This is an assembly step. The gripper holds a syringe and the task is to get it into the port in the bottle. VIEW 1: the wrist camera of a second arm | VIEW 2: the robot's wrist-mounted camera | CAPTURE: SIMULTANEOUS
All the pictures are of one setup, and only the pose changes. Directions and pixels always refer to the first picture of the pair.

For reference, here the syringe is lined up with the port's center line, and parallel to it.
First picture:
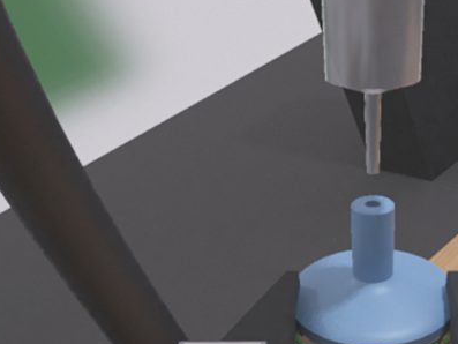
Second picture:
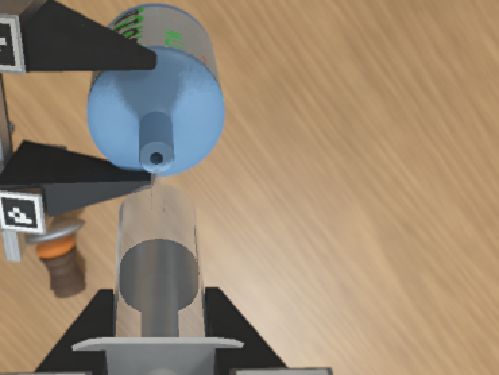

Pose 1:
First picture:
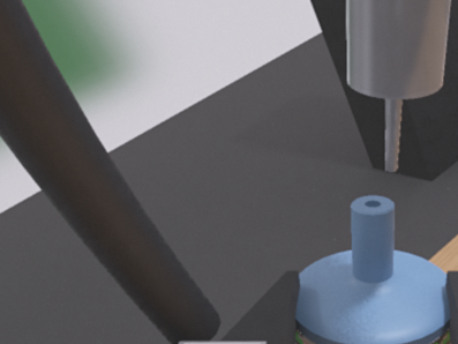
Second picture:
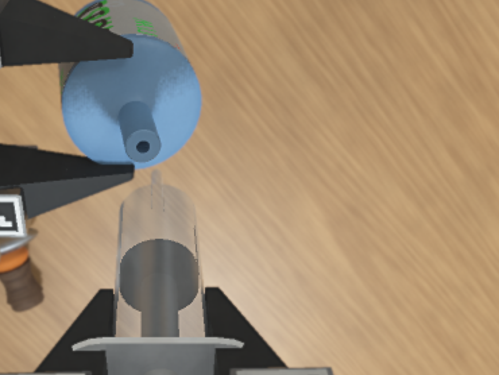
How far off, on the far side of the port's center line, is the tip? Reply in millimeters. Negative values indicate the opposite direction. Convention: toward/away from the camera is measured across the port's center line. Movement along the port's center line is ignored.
+3.1
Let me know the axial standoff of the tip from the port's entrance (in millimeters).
8.0 mm

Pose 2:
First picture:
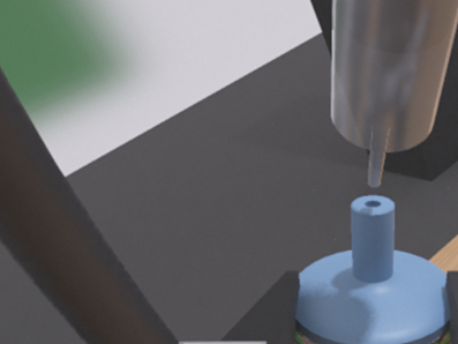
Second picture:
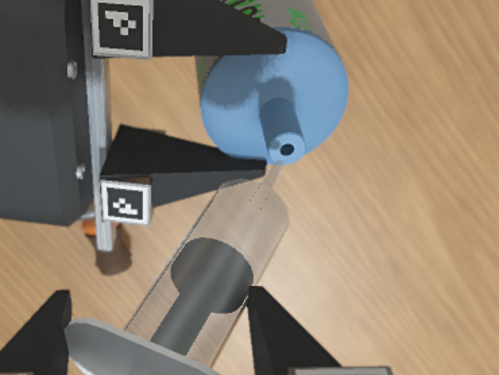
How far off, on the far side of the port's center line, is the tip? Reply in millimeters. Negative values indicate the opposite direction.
-3.0
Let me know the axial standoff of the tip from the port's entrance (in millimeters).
6.8 mm

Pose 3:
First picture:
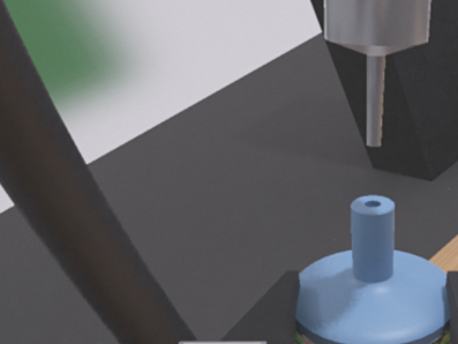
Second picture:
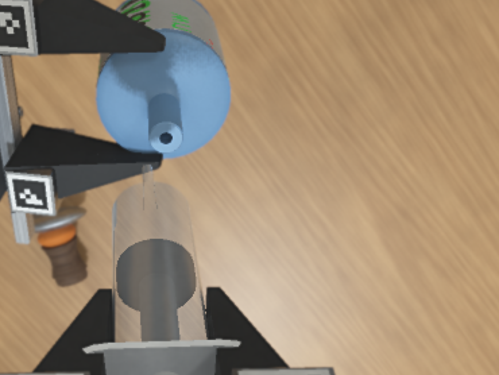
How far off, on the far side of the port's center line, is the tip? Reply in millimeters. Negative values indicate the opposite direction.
-6.0
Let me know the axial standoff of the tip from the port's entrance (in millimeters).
17.2 mm

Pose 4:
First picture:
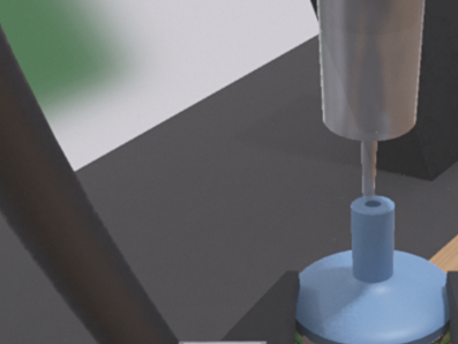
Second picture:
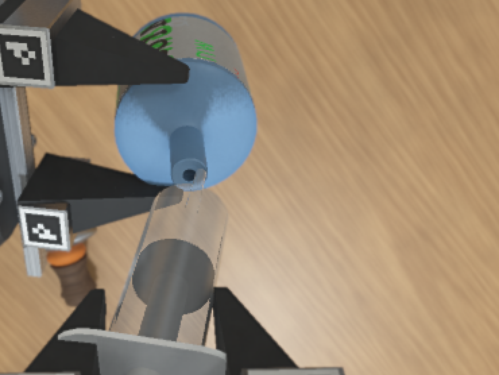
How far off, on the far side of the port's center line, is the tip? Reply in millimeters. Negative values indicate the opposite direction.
+3.3
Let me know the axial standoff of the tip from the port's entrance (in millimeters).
0.4 mm
